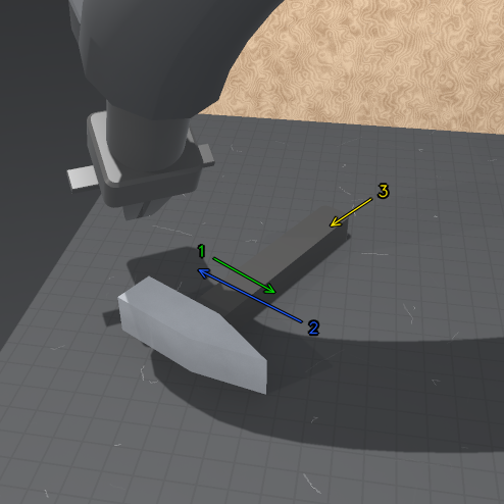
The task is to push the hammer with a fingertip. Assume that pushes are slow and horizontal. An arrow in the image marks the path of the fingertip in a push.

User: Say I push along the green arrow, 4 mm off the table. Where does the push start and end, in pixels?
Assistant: From [214, 258] to [274, 292]

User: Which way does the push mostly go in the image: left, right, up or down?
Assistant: right

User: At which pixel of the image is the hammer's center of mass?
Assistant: [193, 324]

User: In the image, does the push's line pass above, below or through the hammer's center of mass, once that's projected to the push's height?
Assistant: Above it

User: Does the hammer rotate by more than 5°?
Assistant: Yes
